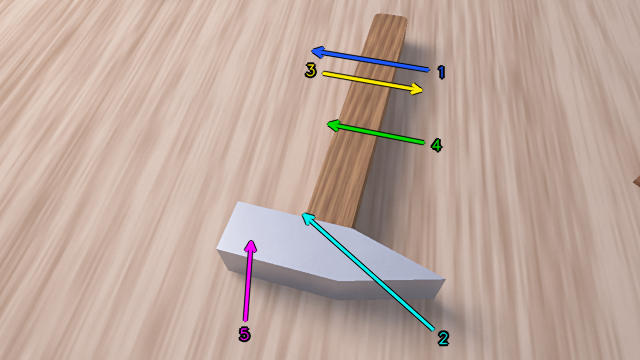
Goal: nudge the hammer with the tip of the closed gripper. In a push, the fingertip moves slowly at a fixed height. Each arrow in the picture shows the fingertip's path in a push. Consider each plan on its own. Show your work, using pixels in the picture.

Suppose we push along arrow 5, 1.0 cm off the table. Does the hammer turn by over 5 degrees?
Center of mass: [318, 238]
Path: [245, 320] to [251, 242]
Looking along the push, its line passes 3.8 cm left of the center of mass.
Pushing on the left turns it clockwise.
Answer: Yes

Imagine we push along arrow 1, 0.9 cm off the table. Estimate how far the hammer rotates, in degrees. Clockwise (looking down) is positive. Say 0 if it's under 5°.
Center of mass: [318, 238]
Path: [427, 69] to [314, 51]
Looking along the push, its line passes 15.5 cm right of the center of mass.
Pushing on the right turns it counterclockwise.
Answer: -23

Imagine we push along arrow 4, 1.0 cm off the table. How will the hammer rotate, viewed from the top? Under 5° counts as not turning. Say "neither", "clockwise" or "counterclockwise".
Center of mass: [318, 238]
Path: [423, 142] to [329, 124]
Looking along the push, its line passes 8.5 cm right of the center of mass.
Pushing on the right turns it counterclockwise.
Answer: counterclockwise
